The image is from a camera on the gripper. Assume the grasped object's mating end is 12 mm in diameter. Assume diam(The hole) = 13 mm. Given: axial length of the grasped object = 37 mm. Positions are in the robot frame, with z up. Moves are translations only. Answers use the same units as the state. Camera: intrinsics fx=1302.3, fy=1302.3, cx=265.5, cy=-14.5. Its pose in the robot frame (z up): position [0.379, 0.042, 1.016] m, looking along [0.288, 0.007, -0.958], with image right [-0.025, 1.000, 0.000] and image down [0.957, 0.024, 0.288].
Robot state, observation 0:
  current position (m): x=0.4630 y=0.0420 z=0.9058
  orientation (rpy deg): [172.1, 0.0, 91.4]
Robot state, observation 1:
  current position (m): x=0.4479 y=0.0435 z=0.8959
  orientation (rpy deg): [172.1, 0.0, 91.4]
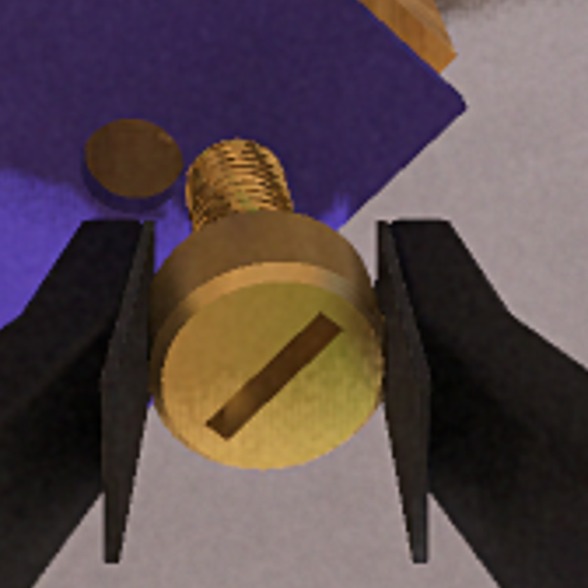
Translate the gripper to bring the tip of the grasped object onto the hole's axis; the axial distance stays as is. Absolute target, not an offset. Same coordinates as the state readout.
x=0.4503 y=0.0304 z=0.8959

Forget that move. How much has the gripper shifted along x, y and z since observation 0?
x=-0.0151 y=0.0015 z=-0.0099
